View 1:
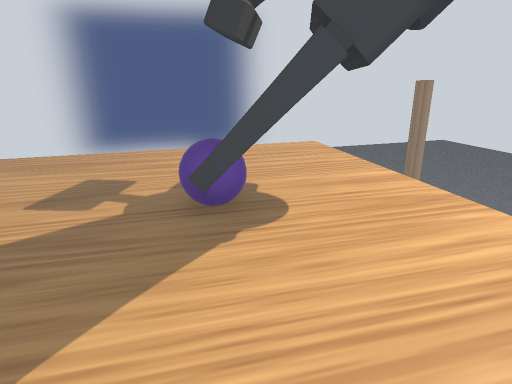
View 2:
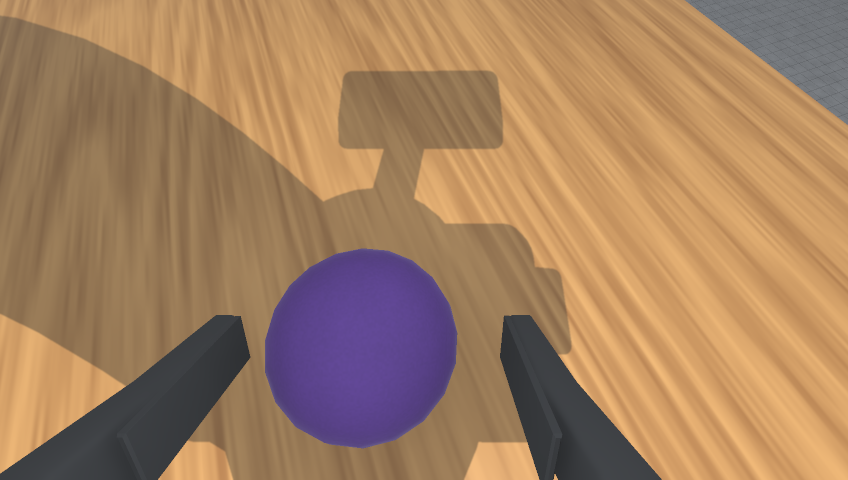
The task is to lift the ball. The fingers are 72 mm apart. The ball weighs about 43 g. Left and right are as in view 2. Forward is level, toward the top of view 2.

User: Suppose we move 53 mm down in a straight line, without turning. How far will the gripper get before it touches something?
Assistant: About 24 mm
